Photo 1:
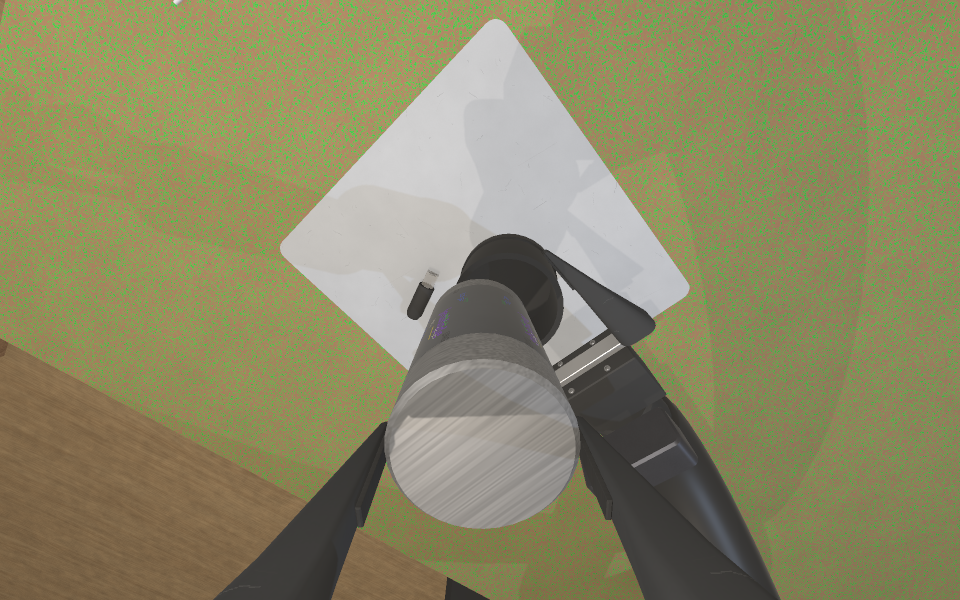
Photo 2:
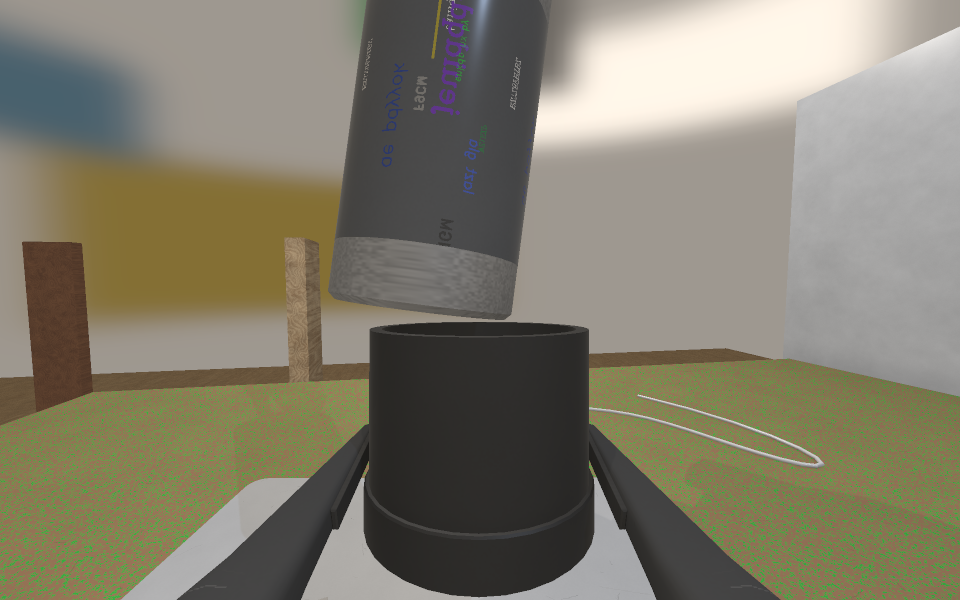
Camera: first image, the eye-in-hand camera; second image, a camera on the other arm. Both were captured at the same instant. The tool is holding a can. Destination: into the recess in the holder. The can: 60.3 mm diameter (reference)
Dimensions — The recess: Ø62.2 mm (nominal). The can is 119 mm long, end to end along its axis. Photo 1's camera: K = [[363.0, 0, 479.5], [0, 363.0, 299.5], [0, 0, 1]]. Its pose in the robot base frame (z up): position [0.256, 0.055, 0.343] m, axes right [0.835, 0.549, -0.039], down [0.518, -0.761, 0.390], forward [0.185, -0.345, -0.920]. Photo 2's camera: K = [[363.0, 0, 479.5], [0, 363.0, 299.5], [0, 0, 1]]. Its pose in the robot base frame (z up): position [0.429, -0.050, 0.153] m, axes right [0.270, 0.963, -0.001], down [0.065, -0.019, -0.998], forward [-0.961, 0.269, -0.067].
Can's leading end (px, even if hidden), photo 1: [479, 325]
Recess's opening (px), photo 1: [506, 307]
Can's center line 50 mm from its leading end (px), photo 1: [480, 359]
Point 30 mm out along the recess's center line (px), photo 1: [506, 327]
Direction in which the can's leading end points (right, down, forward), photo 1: [-0.01, -0.26, 0.97]
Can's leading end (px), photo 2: [422, 308]
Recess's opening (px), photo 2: [479, 327]
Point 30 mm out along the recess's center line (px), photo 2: [479, 236]
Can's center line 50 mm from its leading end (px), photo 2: [441, 163]
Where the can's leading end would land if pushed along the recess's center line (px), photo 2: [422, 326]
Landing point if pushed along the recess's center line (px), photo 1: [480, 322]
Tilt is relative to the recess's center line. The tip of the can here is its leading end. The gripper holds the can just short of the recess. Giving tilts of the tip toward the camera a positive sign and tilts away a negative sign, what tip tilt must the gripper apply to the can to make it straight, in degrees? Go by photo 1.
+5.5°
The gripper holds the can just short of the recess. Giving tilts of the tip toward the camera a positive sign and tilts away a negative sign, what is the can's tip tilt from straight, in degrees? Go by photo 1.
-5.5°
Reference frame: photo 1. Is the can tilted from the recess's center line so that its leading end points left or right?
Left
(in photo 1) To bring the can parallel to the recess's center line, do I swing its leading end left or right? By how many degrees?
Right, 4.9°
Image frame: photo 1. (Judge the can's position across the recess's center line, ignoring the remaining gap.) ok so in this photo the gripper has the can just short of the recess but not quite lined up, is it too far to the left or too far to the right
too far to the left
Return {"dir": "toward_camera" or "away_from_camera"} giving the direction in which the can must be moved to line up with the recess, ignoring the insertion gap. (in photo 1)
{"dir": "toward_camera"}
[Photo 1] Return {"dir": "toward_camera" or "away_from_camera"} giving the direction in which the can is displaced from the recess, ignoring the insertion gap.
{"dir": "away_from_camera"}
